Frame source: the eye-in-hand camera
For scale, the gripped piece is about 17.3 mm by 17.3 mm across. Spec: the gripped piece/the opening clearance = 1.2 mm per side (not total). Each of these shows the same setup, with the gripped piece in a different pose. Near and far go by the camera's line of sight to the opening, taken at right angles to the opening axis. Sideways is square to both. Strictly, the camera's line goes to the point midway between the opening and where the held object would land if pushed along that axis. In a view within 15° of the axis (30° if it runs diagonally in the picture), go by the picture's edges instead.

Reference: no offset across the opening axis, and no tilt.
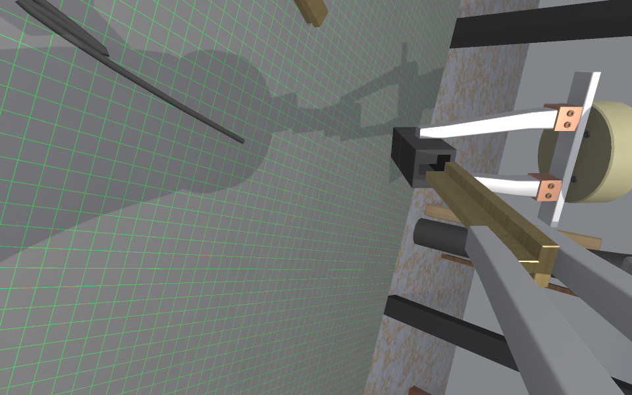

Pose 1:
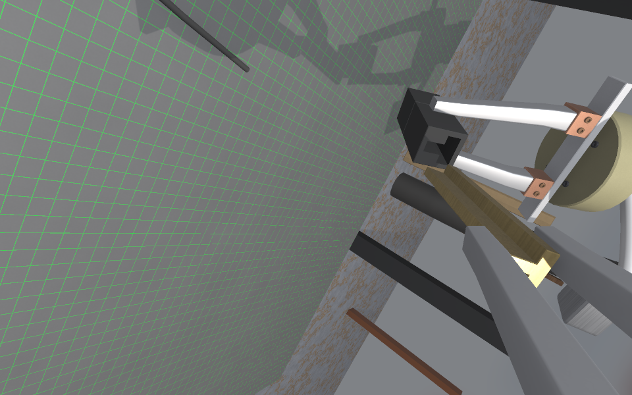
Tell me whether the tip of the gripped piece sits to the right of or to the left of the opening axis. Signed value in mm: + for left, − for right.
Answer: 8.0
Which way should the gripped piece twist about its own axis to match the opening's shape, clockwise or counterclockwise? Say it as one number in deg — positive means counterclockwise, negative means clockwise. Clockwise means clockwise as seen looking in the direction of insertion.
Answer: 8
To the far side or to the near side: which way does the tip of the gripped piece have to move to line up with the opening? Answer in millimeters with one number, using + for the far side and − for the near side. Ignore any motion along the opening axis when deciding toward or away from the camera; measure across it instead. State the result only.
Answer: -8.8
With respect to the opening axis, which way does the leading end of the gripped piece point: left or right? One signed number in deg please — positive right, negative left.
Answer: -8
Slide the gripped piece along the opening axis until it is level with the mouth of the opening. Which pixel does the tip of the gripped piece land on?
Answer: (433, 165)
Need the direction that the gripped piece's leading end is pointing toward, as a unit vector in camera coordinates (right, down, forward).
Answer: [0.02, -0.38, 0.93]

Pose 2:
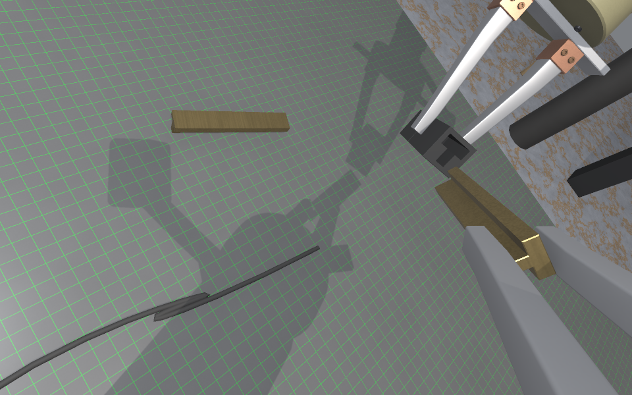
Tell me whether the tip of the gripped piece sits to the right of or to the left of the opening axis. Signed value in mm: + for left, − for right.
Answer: 7.8
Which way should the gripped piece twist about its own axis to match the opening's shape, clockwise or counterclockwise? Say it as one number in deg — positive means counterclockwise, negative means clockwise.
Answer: 21
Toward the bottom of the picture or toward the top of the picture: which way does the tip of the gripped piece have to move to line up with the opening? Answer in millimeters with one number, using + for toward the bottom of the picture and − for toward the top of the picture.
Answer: -13.0
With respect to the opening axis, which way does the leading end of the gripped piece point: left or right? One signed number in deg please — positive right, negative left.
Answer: 5
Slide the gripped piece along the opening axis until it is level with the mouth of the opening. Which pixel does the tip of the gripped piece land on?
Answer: (435, 171)
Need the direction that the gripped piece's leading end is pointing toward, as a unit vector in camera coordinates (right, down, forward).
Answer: [0.10, -0.31, 0.95]

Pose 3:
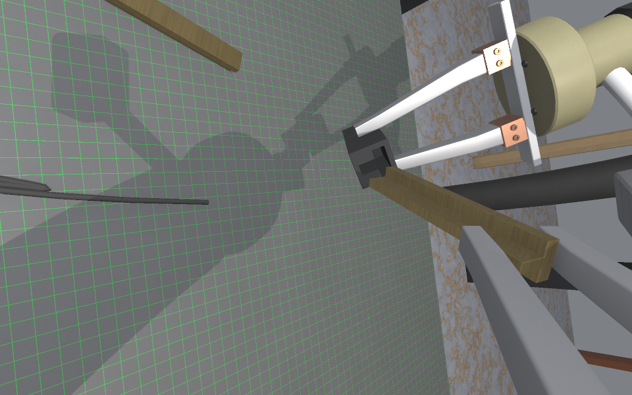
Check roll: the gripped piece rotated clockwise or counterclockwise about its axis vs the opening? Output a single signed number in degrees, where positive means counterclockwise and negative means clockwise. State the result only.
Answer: -25
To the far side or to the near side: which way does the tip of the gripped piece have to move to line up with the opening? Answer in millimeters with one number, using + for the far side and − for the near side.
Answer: -5.3
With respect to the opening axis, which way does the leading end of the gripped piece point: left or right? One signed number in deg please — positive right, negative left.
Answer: -21
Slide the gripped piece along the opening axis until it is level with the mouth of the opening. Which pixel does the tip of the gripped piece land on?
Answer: (377, 172)
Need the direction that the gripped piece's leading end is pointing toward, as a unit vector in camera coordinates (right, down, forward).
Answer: [-0.38, -0.33, 0.86]

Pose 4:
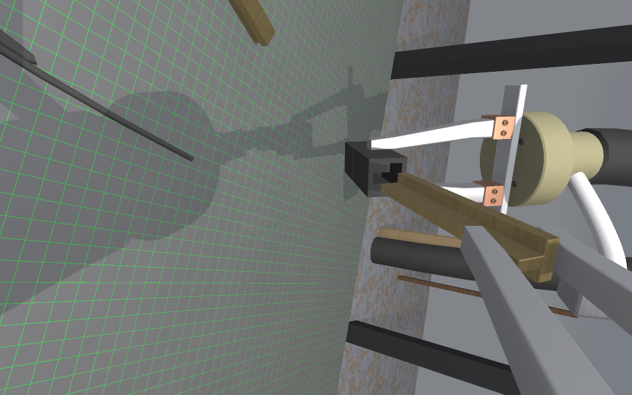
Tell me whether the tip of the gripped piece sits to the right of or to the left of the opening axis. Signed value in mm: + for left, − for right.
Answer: 1.7
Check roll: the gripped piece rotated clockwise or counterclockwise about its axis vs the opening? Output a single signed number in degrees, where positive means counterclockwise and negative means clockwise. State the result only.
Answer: 0
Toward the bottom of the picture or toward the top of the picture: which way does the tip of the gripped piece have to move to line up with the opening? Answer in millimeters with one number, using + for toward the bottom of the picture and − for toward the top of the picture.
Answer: -1.5
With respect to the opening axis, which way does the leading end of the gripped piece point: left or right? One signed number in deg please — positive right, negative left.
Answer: -10
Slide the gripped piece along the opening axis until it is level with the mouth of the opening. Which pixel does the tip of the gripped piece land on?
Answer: (384, 179)
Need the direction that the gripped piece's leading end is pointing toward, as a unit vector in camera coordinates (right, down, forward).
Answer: [-0.30, -0.29, 0.91]

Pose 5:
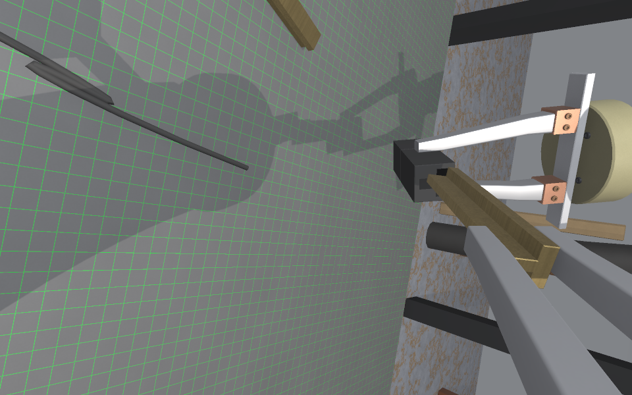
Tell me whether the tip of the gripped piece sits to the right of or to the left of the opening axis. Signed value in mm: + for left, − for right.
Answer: 0.0
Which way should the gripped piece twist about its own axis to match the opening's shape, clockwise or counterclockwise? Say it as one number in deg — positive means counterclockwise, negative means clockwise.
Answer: 12
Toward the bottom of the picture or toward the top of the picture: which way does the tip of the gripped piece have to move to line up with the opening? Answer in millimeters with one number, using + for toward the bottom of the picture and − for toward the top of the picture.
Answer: 6.6
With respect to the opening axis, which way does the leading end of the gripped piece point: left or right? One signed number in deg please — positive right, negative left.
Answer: 1
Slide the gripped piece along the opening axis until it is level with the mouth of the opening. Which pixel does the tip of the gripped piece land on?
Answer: (435, 173)
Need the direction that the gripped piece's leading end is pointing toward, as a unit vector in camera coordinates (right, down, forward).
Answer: [0.03, -0.35, 0.94]

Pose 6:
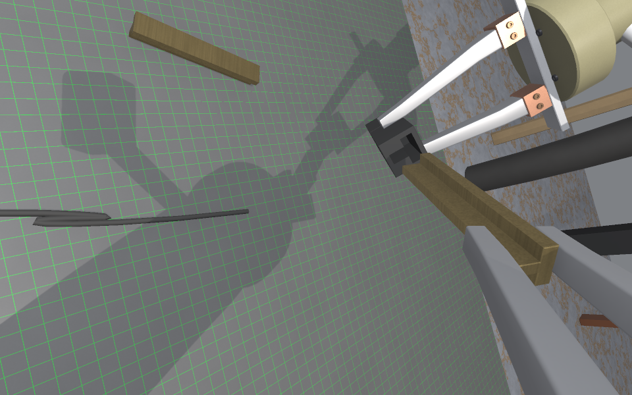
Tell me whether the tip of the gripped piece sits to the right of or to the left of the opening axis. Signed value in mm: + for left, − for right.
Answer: -2.2
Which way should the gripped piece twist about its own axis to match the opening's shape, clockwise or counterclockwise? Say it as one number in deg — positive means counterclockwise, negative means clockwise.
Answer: 26
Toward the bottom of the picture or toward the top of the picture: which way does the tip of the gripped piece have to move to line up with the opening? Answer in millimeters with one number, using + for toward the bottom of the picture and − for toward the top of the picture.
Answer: -3.5
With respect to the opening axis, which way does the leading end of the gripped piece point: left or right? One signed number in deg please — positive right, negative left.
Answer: -10
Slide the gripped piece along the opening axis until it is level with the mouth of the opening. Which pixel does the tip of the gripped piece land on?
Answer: (407, 157)
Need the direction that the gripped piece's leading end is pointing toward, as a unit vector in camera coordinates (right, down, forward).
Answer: [-0.15, -0.43, 0.89]

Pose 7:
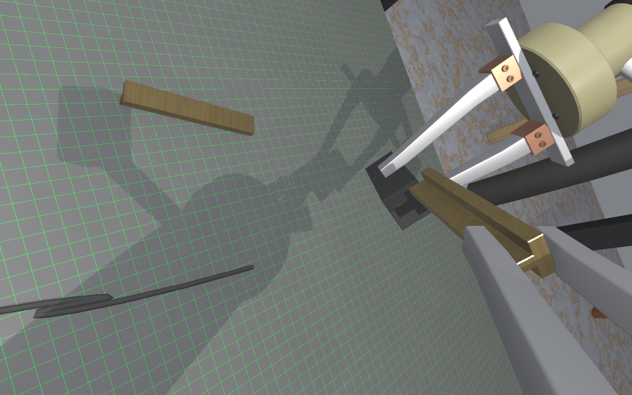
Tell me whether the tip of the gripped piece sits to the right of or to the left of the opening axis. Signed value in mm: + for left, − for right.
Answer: -5.5
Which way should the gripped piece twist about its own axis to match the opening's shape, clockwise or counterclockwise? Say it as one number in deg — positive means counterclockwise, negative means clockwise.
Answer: 6
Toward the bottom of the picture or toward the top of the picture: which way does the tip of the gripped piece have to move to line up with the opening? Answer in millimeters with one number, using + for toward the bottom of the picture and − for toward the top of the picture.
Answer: 15.8
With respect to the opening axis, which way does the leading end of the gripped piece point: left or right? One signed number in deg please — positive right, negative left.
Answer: -4
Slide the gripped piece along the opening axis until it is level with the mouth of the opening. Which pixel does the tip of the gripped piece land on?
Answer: (420, 183)
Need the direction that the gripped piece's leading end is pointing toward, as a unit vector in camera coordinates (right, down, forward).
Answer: [-0.08, -0.31, 0.95]
